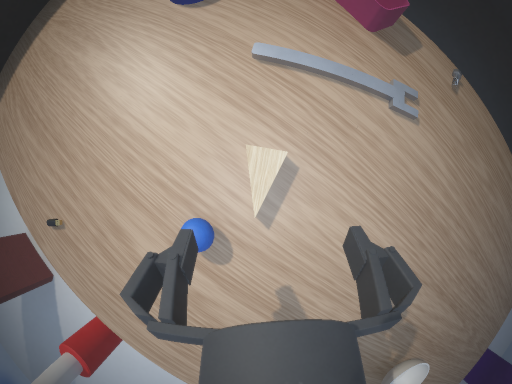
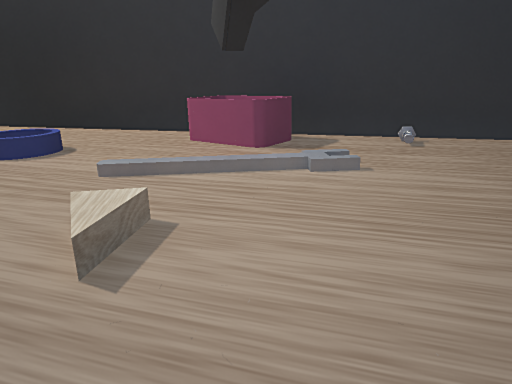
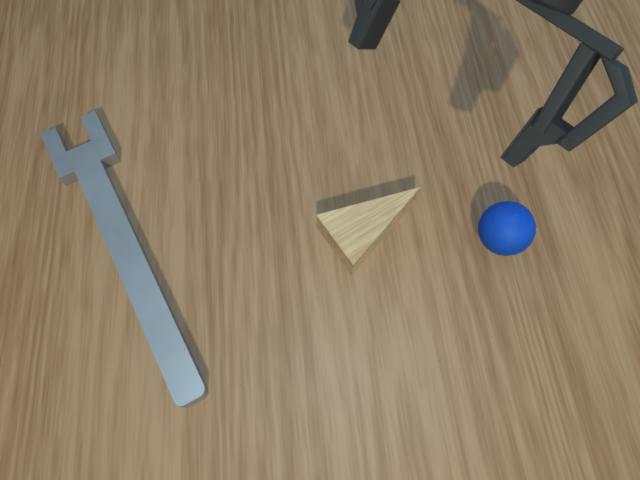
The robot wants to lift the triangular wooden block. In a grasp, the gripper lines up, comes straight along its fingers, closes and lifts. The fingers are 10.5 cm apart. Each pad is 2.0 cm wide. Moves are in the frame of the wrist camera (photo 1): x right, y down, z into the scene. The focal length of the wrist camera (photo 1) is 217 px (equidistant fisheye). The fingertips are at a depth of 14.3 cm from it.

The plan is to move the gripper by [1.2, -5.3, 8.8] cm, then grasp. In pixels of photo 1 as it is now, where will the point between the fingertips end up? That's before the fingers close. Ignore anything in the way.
[277, 172]

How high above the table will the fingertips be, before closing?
1.1 cm

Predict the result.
It's held firmly, and lifts cleanly.
